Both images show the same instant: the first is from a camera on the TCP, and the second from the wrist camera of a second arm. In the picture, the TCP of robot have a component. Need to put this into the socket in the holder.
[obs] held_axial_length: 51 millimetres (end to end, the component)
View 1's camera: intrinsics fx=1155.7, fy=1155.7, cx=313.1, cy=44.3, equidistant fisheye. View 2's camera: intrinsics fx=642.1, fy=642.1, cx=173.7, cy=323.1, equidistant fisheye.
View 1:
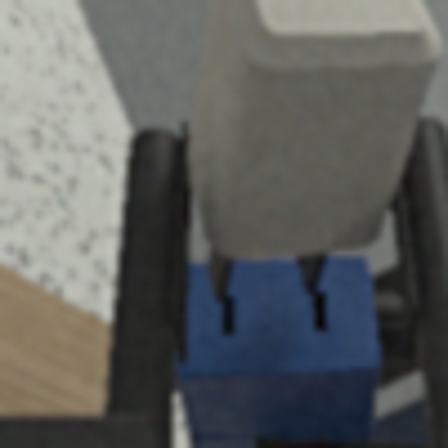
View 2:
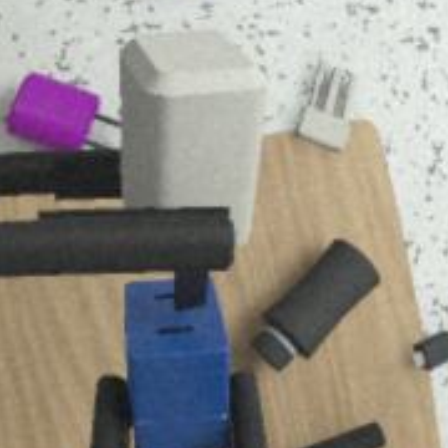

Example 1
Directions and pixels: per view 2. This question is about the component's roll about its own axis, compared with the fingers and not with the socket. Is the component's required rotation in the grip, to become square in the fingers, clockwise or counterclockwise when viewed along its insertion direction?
Clockwise
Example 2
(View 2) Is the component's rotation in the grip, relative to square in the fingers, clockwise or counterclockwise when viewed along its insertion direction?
Counterclockwise
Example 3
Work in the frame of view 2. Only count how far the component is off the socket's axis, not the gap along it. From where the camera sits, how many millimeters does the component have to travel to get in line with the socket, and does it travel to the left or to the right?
1.6 mm, to the left
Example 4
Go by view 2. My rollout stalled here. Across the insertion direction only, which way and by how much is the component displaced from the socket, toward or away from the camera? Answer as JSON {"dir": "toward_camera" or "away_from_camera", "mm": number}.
{"dir": "away_from_camera", "mm": 1.6}
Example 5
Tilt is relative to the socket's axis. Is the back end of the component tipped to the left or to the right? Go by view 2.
right
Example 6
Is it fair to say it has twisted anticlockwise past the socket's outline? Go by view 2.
Yes
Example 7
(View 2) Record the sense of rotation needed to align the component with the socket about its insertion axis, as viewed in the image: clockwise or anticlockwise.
clockwise
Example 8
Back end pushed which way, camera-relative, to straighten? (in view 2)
Away from the camera.
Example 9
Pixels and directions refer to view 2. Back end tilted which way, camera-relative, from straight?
Toward the camera.
